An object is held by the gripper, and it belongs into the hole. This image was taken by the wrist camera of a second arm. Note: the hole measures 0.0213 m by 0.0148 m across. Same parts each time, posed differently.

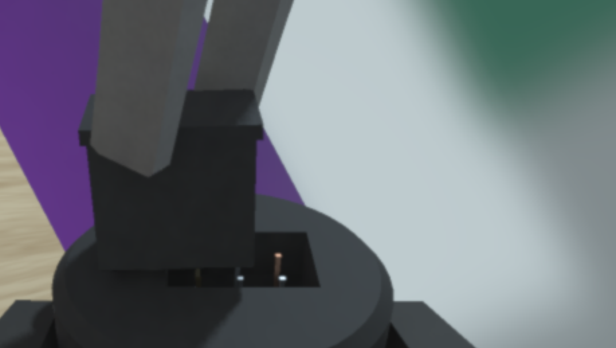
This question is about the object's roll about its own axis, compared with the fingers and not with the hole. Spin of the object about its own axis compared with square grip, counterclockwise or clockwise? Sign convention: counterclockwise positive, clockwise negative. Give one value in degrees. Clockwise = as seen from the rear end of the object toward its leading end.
30
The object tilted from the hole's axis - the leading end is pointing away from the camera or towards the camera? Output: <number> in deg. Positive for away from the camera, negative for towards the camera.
-4
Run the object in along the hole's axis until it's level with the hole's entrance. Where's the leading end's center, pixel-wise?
[176, 256]
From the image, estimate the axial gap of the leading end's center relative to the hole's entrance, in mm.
2 mm

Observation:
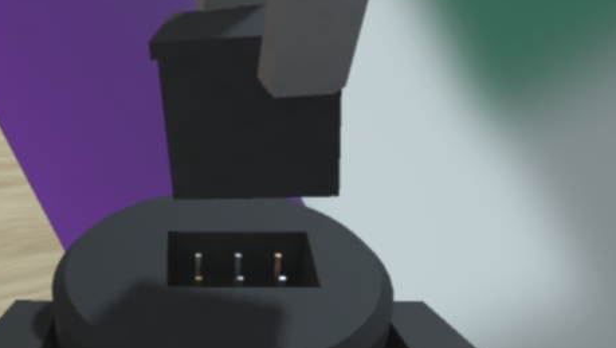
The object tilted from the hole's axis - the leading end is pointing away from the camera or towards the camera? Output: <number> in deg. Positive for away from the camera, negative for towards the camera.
-3
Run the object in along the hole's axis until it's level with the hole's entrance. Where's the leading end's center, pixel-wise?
[253, 257]
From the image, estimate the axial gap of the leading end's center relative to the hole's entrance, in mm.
13 mm

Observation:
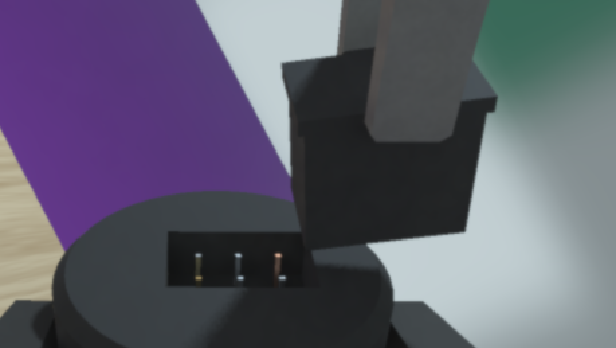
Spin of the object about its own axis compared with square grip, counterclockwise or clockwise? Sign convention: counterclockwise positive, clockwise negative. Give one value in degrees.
1
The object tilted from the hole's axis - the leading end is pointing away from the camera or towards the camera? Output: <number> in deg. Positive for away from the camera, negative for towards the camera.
9
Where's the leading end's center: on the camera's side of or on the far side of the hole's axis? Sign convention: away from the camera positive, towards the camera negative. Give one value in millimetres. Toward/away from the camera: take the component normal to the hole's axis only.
4
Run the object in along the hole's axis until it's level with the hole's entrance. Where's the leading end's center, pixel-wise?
[365, 254]
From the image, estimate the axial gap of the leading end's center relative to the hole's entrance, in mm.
7 mm

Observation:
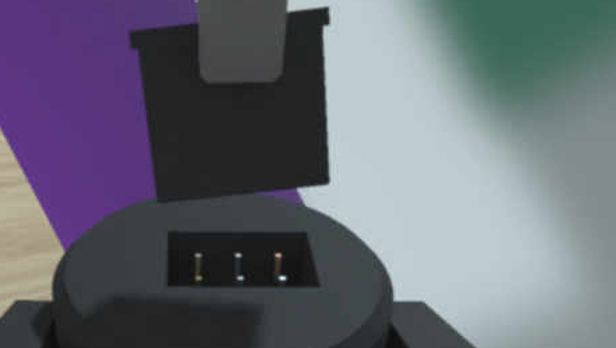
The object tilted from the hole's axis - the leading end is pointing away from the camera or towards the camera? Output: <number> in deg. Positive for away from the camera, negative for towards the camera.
-16
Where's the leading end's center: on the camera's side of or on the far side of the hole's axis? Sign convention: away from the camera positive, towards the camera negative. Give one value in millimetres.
-3
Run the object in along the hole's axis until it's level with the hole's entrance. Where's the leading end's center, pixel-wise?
[235, 270]
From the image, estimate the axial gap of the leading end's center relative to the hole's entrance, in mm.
14 mm

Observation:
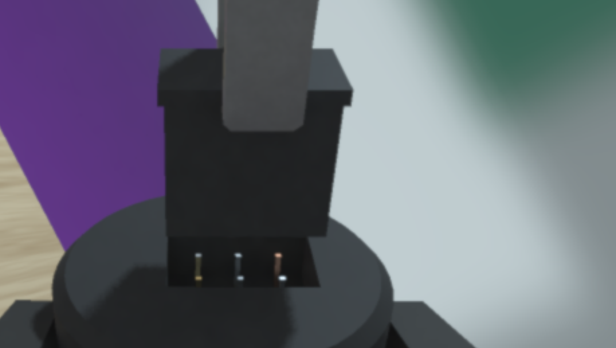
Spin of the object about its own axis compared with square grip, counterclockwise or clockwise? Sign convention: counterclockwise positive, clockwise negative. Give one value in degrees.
0
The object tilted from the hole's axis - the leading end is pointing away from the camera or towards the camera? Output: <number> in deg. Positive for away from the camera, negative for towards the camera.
0
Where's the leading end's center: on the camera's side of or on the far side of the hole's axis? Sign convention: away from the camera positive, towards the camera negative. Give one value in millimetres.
0
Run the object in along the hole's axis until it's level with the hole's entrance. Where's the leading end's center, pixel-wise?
[239, 257]
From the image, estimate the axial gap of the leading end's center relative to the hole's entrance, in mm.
8 mm
